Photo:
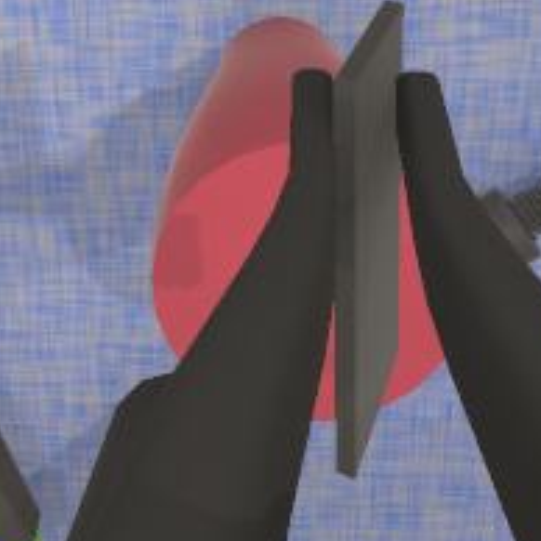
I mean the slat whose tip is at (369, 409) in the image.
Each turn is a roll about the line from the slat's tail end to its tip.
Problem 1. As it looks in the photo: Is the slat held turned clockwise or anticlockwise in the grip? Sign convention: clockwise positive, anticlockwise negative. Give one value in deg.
+20

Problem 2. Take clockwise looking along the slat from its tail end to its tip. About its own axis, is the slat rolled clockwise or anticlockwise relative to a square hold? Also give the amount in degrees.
20° clockwise

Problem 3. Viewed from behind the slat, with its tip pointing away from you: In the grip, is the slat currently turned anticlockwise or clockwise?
clockwise

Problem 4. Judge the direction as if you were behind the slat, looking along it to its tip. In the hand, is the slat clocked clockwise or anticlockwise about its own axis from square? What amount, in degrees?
20° clockwise
